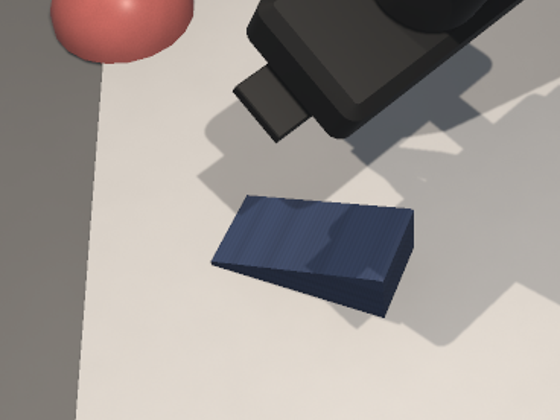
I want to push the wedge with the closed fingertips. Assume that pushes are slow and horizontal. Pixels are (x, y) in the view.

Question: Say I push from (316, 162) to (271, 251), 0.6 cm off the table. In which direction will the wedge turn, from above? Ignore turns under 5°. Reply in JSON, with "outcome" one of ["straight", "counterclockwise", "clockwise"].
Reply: {"outcome": "counterclockwise"}
